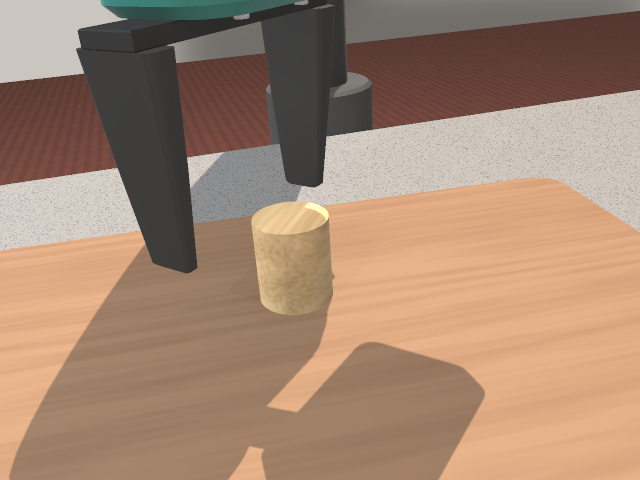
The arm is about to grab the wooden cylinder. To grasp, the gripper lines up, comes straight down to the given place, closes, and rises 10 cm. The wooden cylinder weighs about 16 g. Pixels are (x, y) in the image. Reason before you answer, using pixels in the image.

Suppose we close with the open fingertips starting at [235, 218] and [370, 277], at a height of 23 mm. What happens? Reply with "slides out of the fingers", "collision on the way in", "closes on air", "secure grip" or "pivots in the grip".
Way in: clear.
The fingers overlap it by 13 mm from their tips.
Width at the pads: 30 mm
Once gripped, the pads press on it head-on.
Weight: about 16 g
Center of mass: [293, 256], 1 mm horizontally from the middle of where it's gripped
The pads can hold that.
Answer: secure grip
